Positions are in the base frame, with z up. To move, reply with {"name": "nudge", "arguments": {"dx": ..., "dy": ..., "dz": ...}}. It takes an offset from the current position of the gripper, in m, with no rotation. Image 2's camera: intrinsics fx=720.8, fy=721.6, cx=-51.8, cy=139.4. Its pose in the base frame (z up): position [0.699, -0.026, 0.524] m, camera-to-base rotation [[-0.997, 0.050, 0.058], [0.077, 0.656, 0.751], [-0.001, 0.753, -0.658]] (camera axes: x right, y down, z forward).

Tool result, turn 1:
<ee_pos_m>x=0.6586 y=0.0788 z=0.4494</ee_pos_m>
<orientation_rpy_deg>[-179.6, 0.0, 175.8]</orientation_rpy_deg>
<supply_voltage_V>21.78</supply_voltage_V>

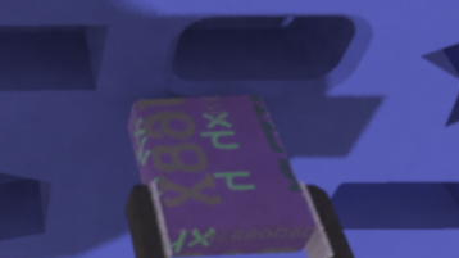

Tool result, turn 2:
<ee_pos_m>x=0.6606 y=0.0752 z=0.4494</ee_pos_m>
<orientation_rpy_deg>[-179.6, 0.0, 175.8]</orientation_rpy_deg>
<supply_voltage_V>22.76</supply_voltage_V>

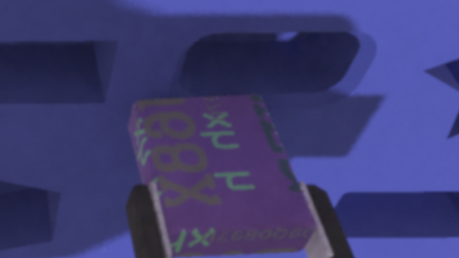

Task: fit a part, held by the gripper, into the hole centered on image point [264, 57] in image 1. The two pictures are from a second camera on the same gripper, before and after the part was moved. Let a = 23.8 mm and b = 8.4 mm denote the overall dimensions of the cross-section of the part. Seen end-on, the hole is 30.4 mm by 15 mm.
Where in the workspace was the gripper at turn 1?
x=0.6586 y=0.0788 z=0.4494
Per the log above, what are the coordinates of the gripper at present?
x=0.6606 y=0.0752 z=0.4494
